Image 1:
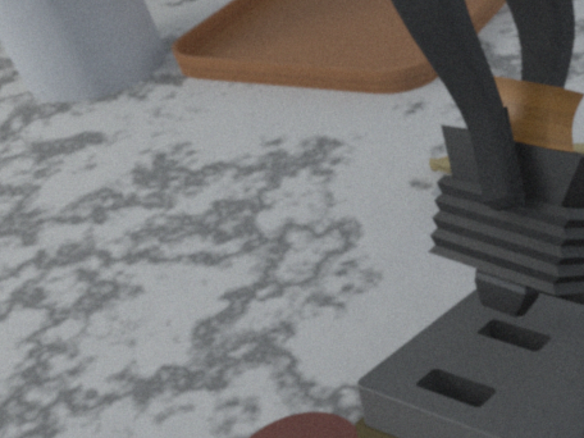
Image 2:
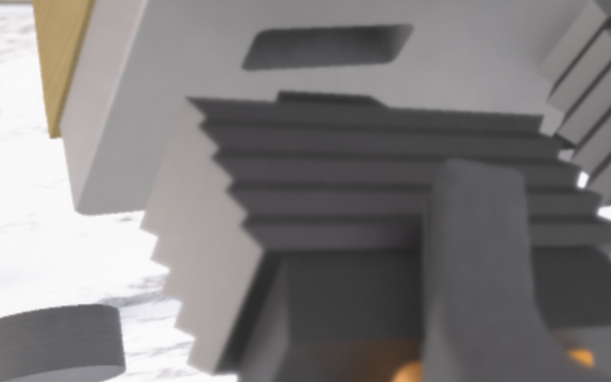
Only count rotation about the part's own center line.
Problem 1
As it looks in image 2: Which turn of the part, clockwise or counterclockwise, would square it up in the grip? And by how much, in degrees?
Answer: 8° counterclockwise

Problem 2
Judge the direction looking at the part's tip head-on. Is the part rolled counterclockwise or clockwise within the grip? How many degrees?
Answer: 8° counterclockwise

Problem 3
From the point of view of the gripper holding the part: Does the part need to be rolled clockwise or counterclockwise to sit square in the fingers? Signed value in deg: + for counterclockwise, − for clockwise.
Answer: 8

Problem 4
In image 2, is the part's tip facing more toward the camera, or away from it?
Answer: away

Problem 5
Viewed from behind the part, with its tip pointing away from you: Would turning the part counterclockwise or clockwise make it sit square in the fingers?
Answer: counterclockwise
